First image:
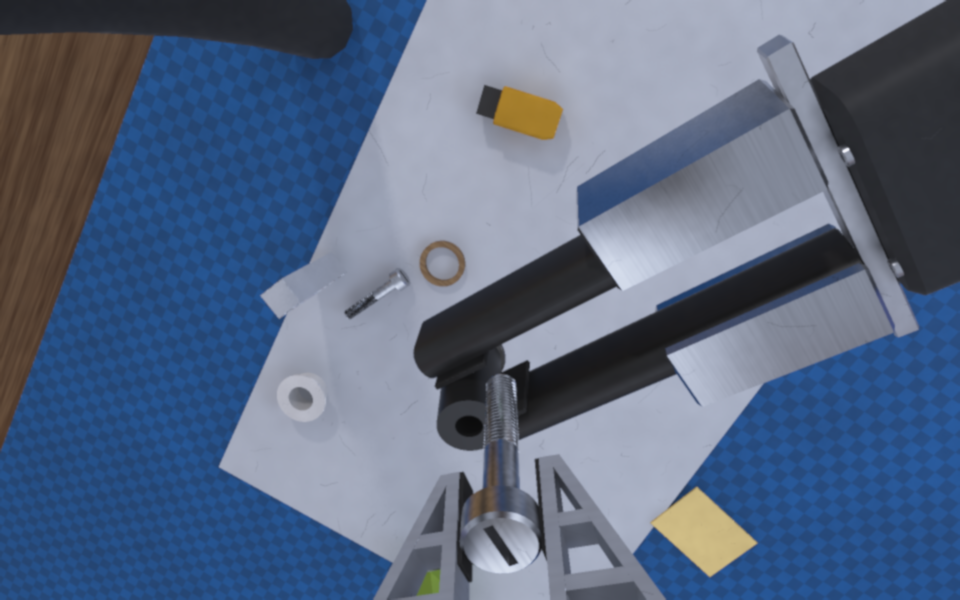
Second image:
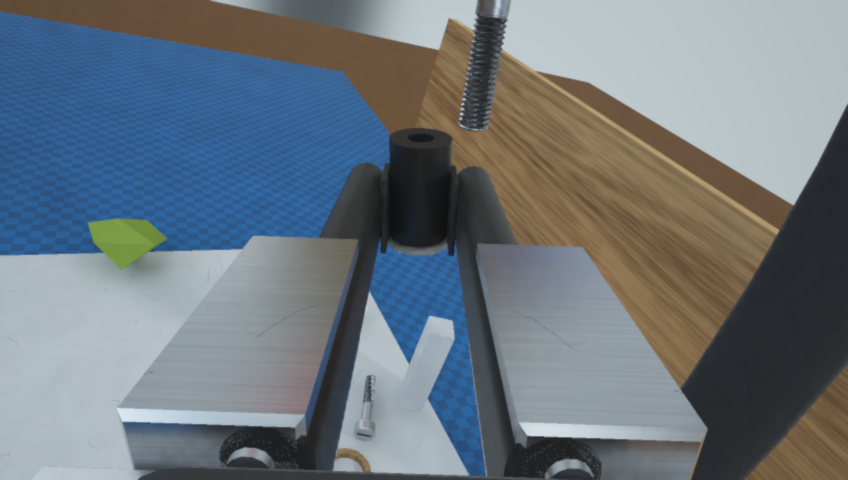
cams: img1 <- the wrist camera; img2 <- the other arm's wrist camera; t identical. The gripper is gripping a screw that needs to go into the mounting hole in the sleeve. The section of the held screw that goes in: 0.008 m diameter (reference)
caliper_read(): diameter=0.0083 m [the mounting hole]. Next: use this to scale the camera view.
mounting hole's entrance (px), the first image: (469, 426)
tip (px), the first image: (501, 386)
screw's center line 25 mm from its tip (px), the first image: (501, 447)
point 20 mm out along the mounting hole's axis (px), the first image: (466, 477)
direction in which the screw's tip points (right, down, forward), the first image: [0.03, -0.42, 0.91]
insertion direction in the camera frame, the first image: [0.02, -0.50, 0.87]
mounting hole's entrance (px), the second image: (420, 137)
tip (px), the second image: (473, 126)
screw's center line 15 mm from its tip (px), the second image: (483, 67)
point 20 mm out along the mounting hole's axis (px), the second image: (422, 69)
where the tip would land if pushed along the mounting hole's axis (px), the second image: (470, 164)
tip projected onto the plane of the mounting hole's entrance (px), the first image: (501, 362)
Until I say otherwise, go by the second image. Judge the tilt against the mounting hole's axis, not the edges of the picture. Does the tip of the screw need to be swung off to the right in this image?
Yes.
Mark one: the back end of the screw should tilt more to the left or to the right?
left
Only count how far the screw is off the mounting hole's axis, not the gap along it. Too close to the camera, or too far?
Too close.
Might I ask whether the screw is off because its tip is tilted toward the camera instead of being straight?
No
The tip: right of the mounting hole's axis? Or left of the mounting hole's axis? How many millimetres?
14.4 mm right
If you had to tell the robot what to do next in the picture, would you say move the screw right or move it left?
I'd say move it left.
